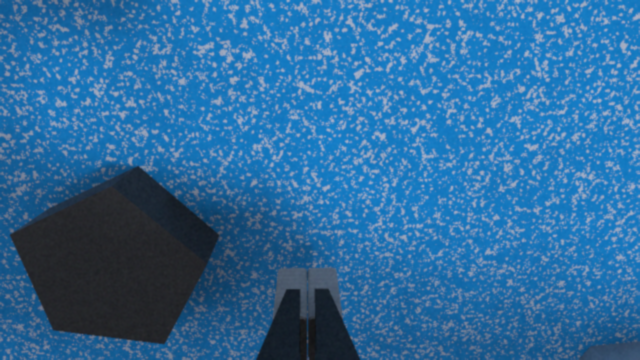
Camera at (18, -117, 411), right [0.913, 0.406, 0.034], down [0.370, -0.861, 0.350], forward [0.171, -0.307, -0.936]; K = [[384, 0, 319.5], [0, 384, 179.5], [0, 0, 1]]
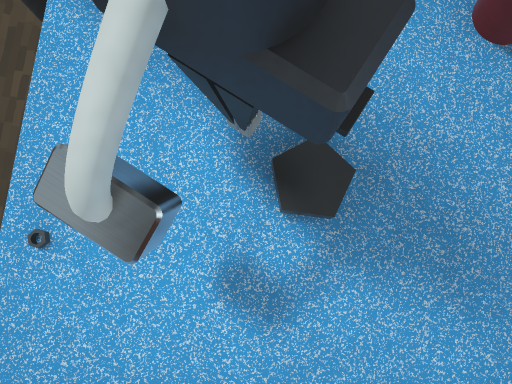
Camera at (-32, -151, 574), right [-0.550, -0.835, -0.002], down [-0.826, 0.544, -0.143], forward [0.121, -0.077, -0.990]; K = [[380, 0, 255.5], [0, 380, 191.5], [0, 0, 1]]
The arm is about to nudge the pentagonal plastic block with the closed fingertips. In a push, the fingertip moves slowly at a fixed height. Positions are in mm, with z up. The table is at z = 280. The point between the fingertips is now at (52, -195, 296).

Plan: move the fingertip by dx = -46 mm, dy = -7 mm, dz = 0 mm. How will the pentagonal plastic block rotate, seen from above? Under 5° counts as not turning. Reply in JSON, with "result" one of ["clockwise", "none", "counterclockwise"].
{"result": "counterclockwise"}

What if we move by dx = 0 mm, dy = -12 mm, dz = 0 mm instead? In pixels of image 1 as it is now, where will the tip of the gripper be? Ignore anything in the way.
(294, 314)
